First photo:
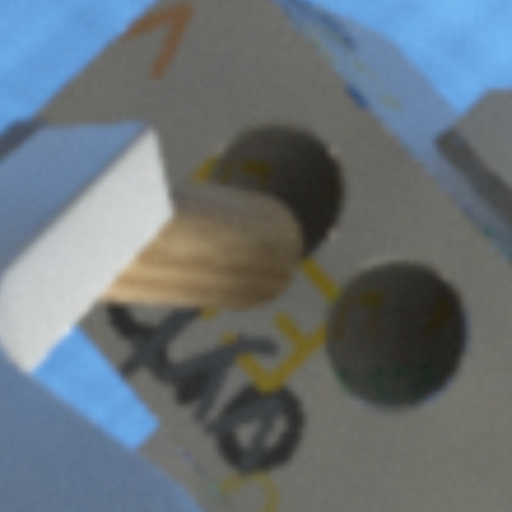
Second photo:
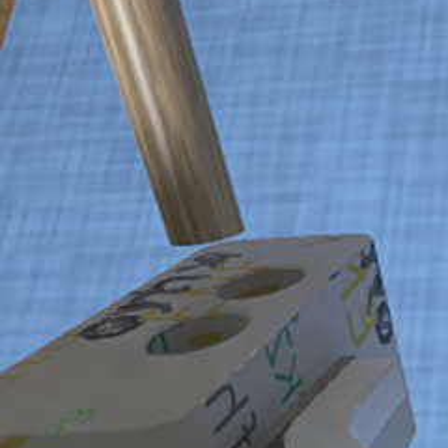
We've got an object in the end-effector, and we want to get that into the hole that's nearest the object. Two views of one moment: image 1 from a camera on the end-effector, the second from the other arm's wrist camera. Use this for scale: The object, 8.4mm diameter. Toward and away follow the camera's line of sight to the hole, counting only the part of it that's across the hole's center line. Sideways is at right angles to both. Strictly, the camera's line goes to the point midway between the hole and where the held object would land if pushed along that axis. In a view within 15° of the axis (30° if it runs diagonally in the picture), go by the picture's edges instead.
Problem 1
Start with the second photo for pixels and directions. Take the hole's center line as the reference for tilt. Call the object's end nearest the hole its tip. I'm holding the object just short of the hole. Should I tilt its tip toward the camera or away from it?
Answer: Away from the camera.

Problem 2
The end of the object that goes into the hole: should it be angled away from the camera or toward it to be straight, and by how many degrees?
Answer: Away from the camera, 4°

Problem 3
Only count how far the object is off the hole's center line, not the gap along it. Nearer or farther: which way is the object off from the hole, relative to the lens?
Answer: Nearer

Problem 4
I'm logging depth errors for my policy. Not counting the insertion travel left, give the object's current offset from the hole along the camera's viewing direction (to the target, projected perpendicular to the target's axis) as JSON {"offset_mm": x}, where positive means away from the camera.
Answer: {"offset_mm": -2}

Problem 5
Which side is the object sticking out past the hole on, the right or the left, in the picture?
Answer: left
